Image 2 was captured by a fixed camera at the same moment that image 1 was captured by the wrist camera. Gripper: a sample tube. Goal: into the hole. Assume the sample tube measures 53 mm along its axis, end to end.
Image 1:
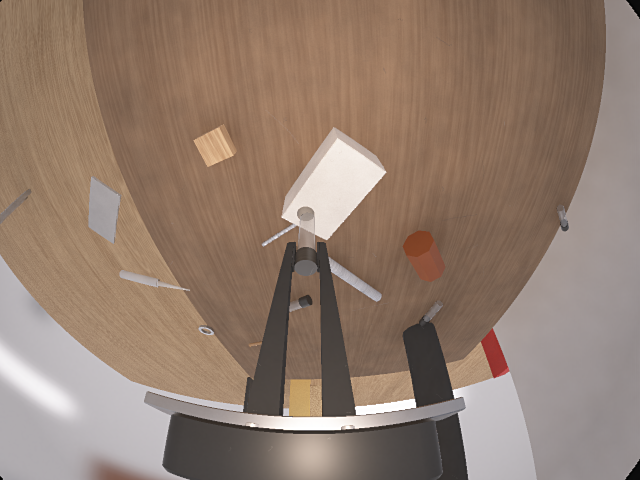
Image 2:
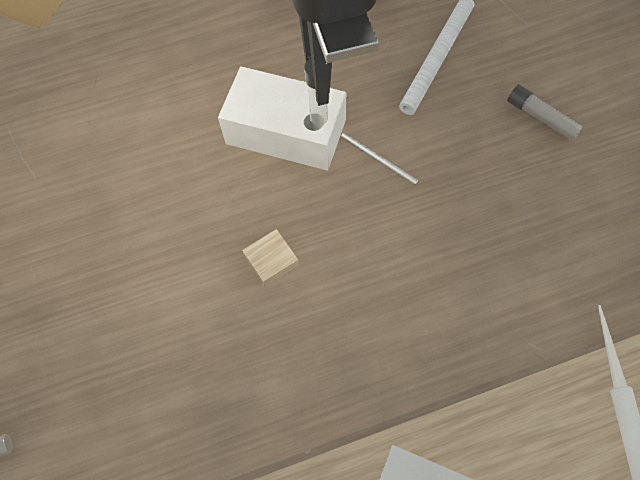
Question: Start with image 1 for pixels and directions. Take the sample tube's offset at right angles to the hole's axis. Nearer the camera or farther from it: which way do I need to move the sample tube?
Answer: Nearer the camera.
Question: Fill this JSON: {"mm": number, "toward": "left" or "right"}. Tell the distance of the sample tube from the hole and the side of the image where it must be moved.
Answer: {"mm": 2, "toward": "left"}
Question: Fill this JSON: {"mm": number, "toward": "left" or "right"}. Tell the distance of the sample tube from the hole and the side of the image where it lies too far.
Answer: {"mm": 2, "toward": "right"}
